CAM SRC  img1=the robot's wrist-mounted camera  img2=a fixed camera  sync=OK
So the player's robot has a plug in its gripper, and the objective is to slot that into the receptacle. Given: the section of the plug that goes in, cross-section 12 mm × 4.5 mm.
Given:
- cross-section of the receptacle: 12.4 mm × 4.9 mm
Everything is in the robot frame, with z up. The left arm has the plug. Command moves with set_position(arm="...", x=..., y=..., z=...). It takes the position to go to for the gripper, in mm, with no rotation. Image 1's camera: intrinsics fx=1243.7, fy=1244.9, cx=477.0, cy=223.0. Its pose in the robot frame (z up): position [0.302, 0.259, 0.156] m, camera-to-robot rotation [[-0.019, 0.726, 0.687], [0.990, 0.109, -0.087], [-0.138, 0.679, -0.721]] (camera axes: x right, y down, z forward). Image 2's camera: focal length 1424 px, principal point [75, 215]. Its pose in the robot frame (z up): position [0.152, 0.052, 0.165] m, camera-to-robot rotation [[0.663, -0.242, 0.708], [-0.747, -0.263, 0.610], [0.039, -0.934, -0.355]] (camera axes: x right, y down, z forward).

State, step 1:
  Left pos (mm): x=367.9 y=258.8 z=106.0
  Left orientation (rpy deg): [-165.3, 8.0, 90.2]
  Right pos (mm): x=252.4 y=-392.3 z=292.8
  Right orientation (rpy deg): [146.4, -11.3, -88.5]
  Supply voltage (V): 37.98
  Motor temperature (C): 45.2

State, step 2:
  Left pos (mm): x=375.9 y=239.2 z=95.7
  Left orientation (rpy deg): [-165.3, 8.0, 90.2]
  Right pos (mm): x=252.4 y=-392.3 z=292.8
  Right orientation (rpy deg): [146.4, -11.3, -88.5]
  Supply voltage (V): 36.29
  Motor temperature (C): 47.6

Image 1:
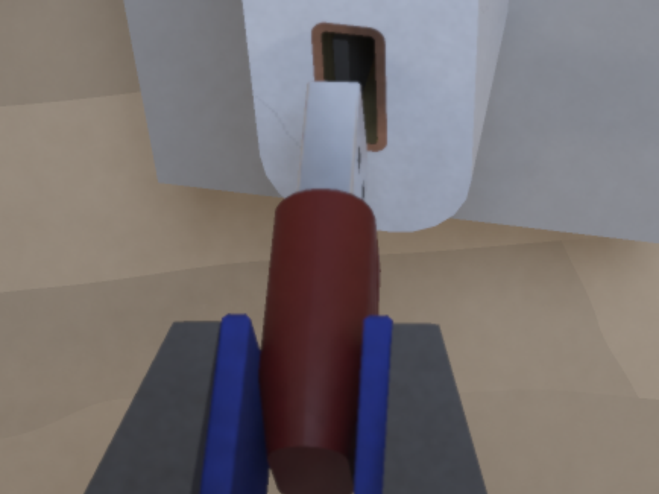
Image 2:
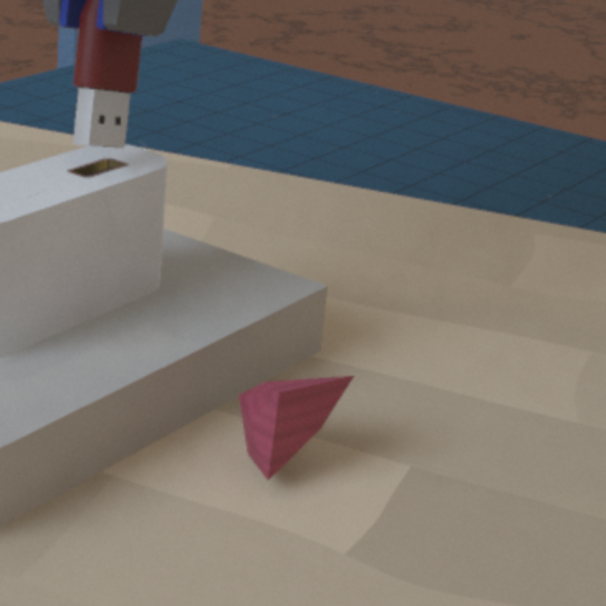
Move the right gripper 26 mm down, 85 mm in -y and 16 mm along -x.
set_position(arm="right", x=236.4, y=-477.3, z=266.8)
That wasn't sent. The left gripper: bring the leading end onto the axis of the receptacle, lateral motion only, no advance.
set_position(arm="left", x=375.9, y=239.2, z=95.7)
